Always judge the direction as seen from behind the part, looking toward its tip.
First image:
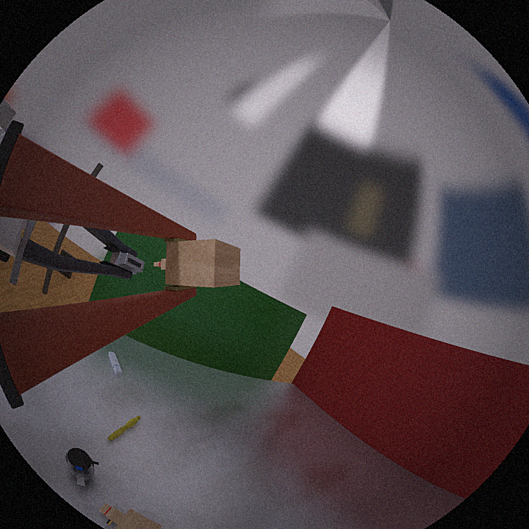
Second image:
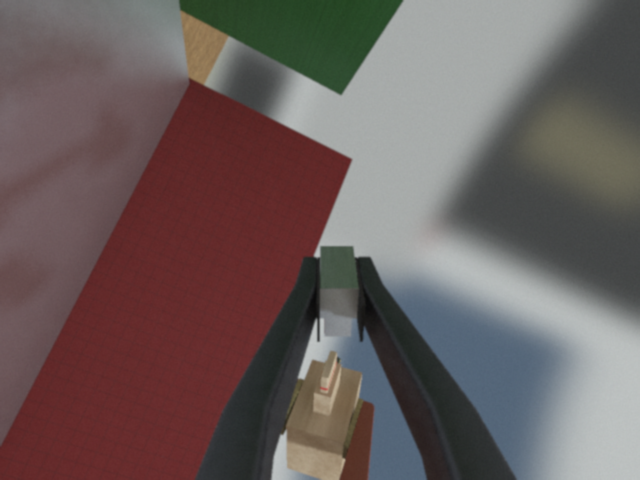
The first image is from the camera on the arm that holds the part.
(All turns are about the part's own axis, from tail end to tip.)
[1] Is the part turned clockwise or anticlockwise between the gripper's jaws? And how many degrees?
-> 3° clockwise
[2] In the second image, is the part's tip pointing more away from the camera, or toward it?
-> Toward
